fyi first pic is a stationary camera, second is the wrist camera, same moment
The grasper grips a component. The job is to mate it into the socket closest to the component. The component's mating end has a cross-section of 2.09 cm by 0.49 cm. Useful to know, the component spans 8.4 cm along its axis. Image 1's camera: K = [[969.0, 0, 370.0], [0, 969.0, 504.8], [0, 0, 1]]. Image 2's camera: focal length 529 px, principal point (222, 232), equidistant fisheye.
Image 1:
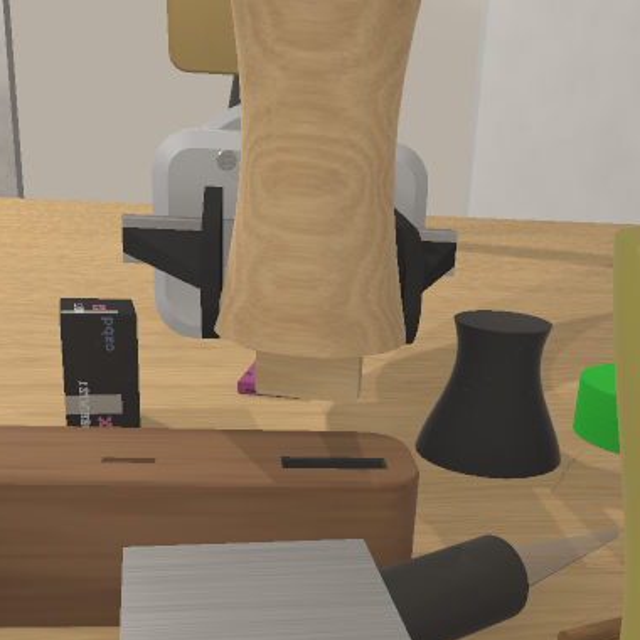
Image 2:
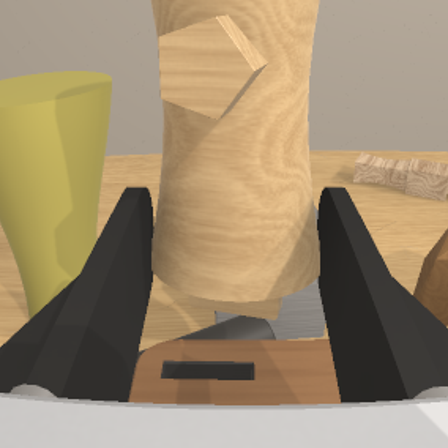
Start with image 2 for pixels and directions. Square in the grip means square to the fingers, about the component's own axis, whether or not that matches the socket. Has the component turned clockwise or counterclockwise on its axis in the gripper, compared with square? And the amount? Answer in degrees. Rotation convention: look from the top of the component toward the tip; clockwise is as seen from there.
Clockwise, 15°

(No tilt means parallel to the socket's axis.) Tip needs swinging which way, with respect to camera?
Away from the camera.

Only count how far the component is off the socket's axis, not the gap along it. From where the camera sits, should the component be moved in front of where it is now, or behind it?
in front

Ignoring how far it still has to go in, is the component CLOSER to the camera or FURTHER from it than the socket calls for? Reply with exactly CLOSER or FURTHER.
FURTHER

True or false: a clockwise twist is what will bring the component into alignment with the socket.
False
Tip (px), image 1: (308, 395)
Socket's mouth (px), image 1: (334, 462)
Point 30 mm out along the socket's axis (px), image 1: (341, 324)
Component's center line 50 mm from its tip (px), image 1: (319, 134)
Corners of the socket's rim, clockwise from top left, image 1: (283, 457), (382, 458), (385, 468), (284, 467)
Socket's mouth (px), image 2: (208, 370)
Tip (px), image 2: (235, 308)
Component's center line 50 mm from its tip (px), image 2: (235, 89)
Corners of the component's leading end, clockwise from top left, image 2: (197, 296), (279, 308), (275, 320), (191, 307)
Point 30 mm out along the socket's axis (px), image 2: (204, 265)
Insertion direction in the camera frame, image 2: [0.01, 0.89, 0.46]
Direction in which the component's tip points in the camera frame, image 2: [0.01, 0.90, 0.43]
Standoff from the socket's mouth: 16.1 mm
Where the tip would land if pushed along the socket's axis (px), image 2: (234, 360)
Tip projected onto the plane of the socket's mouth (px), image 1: (305, 468)
